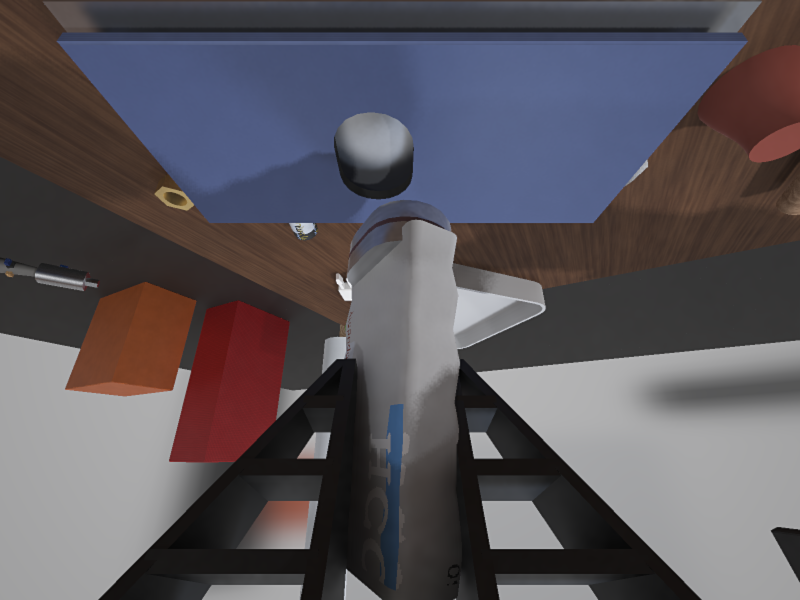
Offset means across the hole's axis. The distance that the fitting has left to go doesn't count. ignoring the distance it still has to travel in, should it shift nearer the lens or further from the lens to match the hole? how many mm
nearer the lens, 2.1 mm

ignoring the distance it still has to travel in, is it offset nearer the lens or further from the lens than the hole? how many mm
further from the lens, 2.1 mm

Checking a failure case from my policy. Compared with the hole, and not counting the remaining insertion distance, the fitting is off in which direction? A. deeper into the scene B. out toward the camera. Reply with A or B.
A

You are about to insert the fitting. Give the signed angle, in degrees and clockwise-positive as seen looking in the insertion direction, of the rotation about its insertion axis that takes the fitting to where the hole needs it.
-30°

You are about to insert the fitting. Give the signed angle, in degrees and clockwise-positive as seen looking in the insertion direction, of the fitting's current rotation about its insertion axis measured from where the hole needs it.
+30°

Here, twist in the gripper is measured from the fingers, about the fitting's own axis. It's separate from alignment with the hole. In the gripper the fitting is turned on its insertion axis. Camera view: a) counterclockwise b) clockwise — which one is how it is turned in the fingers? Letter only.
b

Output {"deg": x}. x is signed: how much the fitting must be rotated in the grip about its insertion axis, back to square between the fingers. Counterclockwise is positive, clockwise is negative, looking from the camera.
{"deg": 30}

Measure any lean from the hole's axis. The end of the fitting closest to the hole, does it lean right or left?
It leans right.

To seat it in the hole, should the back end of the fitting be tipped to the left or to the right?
right

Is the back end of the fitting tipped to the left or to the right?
left

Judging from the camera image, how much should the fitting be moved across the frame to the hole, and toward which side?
6.1 mm toward the left

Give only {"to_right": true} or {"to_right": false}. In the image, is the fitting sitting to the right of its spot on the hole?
{"to_right": true}

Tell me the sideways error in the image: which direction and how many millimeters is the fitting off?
Right, 6.1 mm
